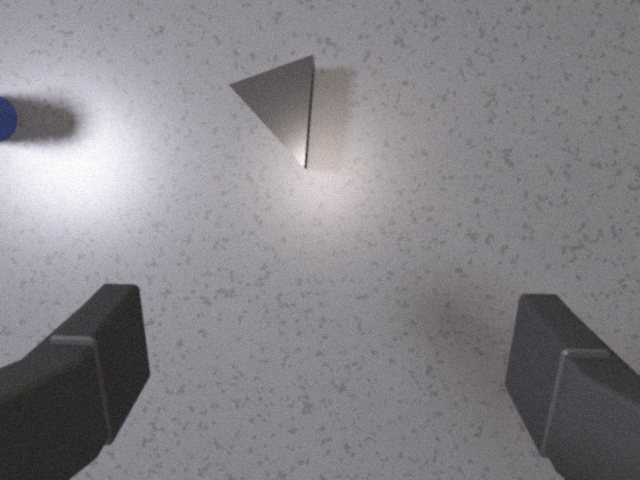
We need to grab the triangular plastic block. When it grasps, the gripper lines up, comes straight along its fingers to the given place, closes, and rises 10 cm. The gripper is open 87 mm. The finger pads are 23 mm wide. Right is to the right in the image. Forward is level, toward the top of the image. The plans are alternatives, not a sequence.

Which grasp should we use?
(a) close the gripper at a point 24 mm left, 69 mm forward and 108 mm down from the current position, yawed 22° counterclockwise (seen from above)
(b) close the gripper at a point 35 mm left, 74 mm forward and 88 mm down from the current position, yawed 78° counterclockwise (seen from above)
(a)

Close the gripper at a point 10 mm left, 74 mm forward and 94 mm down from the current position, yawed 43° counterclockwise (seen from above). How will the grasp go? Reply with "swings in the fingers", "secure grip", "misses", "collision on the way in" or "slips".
slips

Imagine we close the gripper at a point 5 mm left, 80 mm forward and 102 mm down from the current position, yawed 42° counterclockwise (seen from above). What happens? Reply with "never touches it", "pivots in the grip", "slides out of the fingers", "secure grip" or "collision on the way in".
secure grip
